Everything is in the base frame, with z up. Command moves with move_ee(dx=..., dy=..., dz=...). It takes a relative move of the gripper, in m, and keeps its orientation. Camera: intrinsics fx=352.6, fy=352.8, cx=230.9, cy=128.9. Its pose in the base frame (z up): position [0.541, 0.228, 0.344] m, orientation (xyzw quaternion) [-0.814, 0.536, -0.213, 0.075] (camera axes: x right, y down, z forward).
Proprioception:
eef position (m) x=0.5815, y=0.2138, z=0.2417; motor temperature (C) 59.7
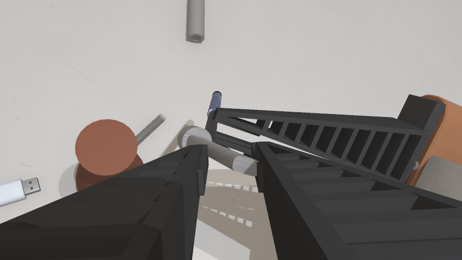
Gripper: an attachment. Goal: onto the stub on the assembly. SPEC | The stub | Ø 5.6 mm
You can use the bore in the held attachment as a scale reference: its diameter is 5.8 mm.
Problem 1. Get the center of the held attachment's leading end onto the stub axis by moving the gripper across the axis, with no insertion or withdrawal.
move_ee(dx=0.0023, dy=-0.0065, dz=0.0017)
